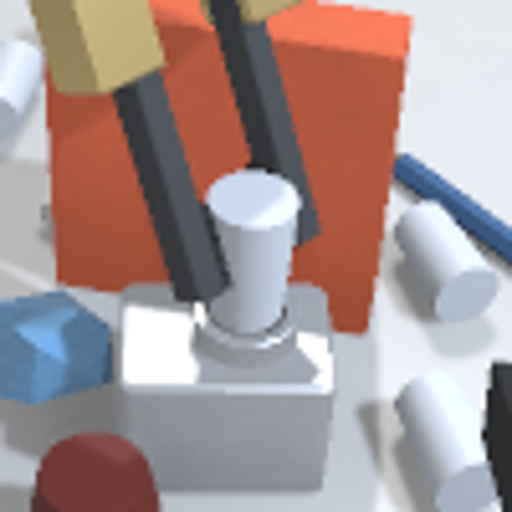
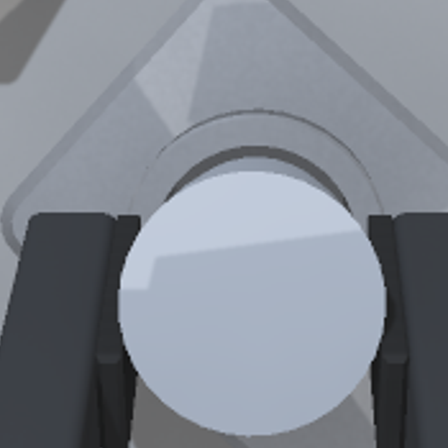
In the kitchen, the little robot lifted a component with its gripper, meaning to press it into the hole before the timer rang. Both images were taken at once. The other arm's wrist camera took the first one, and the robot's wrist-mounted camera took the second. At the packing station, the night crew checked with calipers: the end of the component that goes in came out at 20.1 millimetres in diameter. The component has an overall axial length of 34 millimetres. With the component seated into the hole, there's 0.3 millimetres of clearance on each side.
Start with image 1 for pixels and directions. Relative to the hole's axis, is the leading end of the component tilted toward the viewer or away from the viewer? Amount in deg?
0°
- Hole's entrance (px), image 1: (245, 307)
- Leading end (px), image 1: (245, 307)
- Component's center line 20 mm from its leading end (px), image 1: (250, 245)
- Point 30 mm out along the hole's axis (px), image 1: (251, 213)
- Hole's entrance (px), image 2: (255, 247)
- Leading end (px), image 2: (256, 248)
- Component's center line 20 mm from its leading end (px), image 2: (254, 277)
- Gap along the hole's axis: 0 mm
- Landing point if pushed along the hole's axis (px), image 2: (256, 247)
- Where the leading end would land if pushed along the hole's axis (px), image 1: (245, 307)
